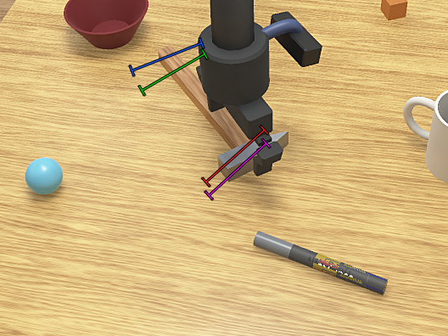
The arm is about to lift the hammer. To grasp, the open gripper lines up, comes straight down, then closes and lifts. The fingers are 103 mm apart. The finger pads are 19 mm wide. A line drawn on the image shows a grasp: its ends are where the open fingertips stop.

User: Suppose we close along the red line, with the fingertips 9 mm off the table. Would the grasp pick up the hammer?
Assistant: Yes.
